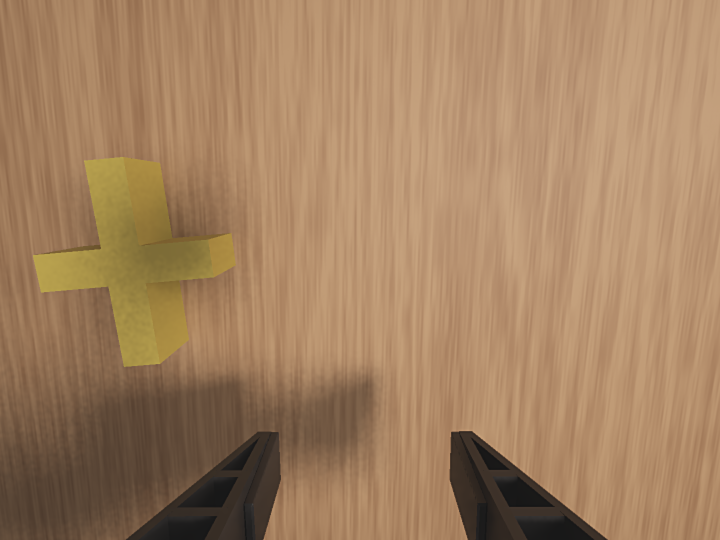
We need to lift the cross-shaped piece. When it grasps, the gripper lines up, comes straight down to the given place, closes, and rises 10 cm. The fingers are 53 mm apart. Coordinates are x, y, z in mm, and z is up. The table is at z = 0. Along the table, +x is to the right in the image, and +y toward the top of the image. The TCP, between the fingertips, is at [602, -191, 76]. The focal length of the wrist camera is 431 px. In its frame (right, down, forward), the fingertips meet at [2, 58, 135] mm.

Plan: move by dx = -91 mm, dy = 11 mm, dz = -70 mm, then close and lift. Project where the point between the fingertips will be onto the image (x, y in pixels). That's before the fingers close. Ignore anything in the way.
[170, 344]

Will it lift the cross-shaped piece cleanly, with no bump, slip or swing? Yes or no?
Yes

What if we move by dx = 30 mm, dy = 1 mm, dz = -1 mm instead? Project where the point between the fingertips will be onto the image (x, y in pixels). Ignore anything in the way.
[460, 450]
